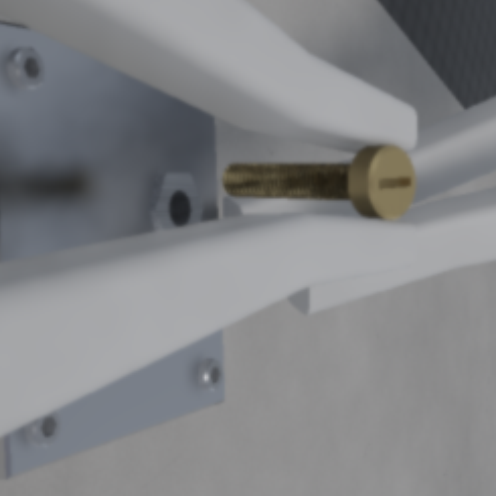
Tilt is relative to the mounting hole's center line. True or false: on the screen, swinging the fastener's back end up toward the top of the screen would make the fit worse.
False
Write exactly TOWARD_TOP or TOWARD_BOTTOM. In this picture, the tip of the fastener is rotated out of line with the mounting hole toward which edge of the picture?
TOWARD_TOP
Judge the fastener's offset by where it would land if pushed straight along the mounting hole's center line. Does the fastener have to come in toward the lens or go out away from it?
out
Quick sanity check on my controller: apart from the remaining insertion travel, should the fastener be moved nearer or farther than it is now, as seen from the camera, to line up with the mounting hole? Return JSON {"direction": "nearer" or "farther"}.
{"direction": "farther"}
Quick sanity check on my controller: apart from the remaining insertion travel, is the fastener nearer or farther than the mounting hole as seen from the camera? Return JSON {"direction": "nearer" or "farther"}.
{"direction": "nearer"}
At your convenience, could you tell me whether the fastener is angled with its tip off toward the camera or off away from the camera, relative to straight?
Away
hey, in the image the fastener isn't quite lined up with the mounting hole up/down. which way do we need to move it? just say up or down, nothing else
down
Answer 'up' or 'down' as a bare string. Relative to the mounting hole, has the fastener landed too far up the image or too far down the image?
up
